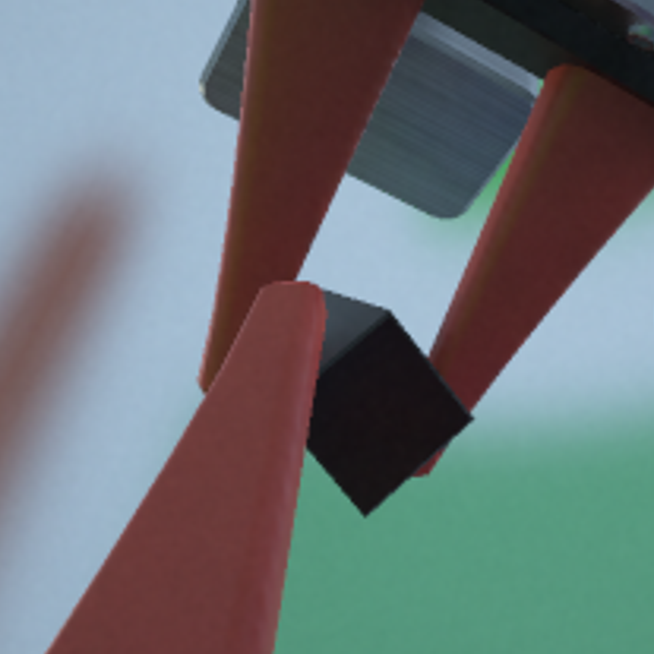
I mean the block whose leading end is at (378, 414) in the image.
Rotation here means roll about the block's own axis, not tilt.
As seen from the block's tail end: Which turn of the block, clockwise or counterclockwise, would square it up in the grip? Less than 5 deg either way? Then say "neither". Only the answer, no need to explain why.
Clockwise
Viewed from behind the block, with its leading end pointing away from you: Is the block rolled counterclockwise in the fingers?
Yes
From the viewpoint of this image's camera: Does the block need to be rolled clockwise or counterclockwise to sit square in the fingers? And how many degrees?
Counterclockwise, 27 deg
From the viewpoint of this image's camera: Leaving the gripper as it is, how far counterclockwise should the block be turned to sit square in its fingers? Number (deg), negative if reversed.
27
